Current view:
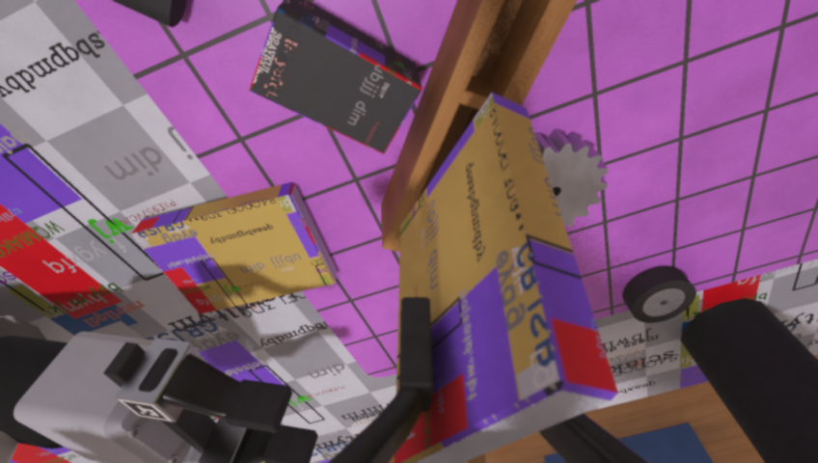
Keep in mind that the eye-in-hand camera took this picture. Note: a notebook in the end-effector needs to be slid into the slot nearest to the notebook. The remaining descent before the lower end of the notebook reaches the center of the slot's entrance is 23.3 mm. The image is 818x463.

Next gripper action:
Swing the notebook's tail end 7.2° right and 8.9° to the near side, pivoting on its leading end. Roll it 5.3° counterclockwise, as seen from its tail end. Move the notebook 4 mm left and 17 mm to the far side. Then guide it straight in.
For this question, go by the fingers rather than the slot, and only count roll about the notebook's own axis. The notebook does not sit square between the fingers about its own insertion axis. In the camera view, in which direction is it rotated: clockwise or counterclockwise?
Clockwise
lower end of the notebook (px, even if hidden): [454, 173]
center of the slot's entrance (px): [444, 182]
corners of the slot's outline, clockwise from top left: [460, 104], [494, 115], [431, 243], [402, 236]
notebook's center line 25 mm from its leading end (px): [460, 230]
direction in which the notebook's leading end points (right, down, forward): [0.01, -0.75, 0.66]
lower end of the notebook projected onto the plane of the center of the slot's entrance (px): [444, 141]
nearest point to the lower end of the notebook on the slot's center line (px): [453, 216]
